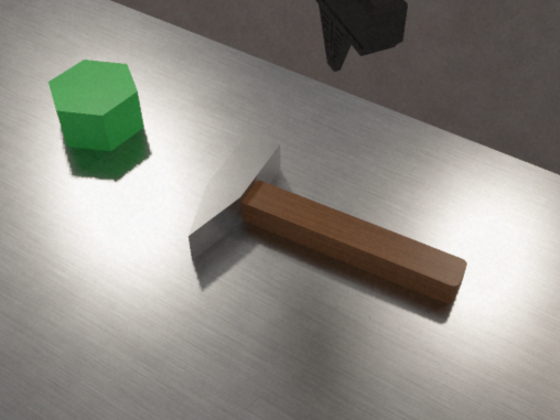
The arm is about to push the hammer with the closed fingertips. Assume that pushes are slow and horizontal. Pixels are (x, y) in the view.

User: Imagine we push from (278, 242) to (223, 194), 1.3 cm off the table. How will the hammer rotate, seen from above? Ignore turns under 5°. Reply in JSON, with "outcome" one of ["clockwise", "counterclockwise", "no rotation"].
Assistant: {"outcome": "clockwise"}
